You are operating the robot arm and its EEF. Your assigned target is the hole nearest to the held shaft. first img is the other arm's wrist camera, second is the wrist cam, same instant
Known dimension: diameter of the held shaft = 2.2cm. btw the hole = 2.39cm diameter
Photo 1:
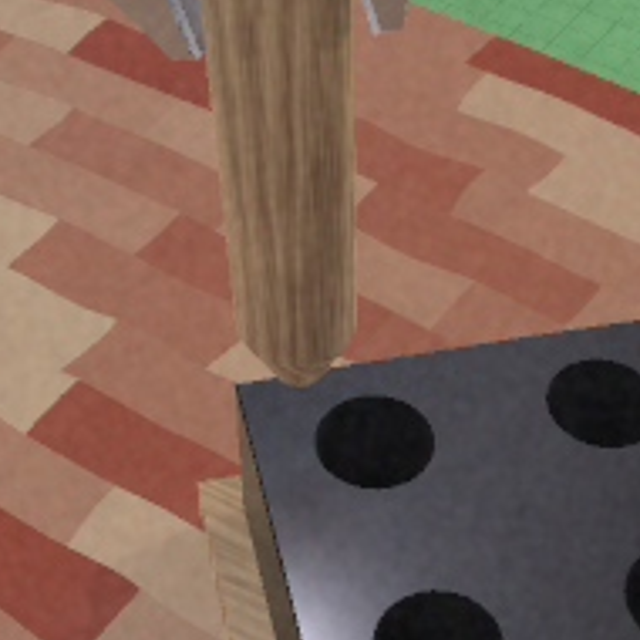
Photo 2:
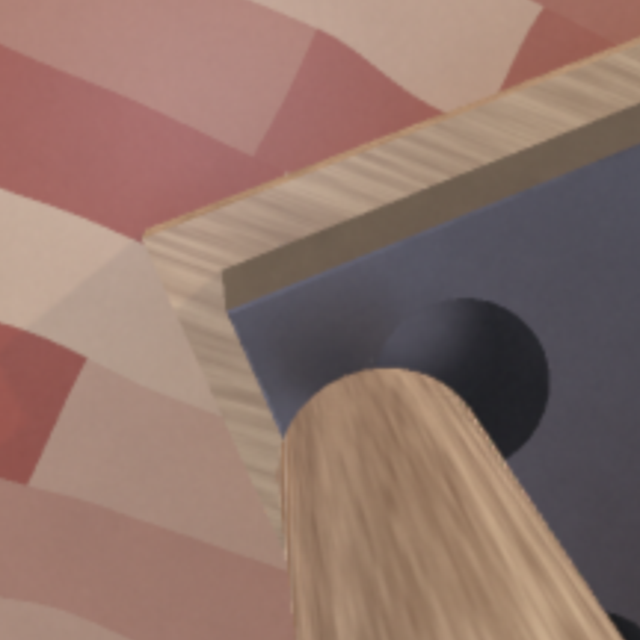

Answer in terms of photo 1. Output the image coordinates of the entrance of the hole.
[374, 441]
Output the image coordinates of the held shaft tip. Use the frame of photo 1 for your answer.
[299, 365]
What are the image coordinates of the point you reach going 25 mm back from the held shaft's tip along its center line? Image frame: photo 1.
[293, 274]
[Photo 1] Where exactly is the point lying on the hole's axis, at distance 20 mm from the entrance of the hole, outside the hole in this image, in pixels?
[377, 373]
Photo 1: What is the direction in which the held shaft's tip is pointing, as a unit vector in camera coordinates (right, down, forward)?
[0.06, 0.51, 0.86]
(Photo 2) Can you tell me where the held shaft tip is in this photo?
[370, 434]
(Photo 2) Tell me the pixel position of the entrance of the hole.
[462, 386]
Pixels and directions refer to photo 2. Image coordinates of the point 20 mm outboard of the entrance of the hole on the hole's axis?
[495, 422]
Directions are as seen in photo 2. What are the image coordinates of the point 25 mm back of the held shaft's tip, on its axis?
[397, 506]
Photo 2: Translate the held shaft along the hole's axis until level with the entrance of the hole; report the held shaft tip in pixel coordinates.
[351, 396]
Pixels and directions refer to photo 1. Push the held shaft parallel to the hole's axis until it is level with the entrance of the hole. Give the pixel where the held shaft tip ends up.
[300, 434]
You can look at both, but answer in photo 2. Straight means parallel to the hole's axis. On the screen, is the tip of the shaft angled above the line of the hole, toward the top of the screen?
Yes
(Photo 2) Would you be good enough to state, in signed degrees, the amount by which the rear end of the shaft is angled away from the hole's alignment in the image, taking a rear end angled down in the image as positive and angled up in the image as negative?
+2°
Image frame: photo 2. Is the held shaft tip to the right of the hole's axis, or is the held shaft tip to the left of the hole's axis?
left
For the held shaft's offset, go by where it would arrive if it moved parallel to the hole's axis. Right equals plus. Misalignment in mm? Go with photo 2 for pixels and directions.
-15 mm
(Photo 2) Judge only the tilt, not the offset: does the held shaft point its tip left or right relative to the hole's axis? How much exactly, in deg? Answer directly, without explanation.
1° right
